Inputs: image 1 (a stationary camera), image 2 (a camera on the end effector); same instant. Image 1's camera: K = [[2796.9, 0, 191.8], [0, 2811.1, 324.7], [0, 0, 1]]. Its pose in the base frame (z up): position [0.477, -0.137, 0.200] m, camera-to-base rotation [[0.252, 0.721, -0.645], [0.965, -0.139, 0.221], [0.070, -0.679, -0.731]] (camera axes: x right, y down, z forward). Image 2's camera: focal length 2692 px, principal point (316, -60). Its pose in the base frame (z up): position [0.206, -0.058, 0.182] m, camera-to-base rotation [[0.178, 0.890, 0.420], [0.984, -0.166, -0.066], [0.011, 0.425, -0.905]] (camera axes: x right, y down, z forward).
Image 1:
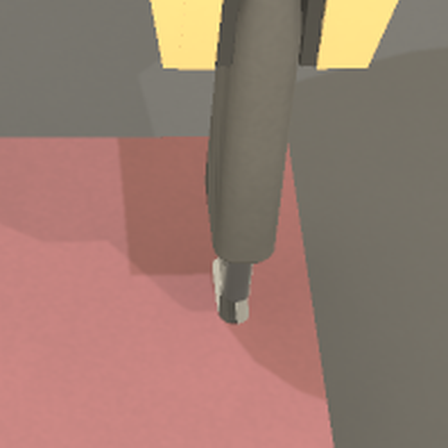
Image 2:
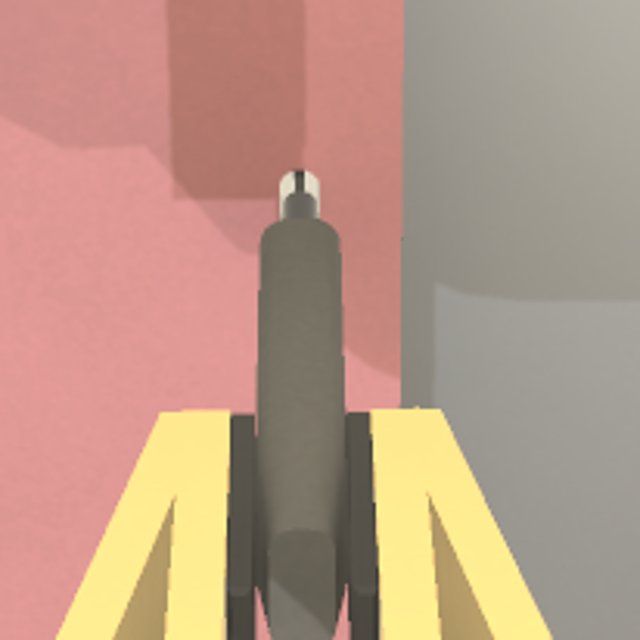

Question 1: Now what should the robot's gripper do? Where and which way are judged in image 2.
It's lined up and straight, so push it straight in.
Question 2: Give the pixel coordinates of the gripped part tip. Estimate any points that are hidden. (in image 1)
(232, 271)
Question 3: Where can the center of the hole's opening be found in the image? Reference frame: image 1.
(230, 289)
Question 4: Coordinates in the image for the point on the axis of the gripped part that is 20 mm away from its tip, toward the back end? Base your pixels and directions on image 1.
(250, 111)
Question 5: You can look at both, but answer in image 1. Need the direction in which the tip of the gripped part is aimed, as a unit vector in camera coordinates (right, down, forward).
[-0.07, 0.68, 0.73]
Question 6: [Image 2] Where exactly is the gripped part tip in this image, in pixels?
(300, 238)
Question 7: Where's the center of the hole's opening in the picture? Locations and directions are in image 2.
(299, 222)
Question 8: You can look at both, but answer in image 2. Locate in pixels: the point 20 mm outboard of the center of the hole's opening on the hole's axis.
(301, 378)
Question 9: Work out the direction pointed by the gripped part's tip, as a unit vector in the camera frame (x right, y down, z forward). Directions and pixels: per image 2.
[-0.01, -0.42, 0.91]
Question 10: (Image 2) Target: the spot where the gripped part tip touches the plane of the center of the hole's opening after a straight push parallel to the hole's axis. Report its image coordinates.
(300, 221)
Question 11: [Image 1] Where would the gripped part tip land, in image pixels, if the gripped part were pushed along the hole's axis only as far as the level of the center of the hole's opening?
(230, 289)
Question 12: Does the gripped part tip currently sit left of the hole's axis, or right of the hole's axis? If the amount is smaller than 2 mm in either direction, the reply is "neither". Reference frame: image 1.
neither
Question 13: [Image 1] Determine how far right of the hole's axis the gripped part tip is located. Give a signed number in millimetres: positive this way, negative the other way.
0.0
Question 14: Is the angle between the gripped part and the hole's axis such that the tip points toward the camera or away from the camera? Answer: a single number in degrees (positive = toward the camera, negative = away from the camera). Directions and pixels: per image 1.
0
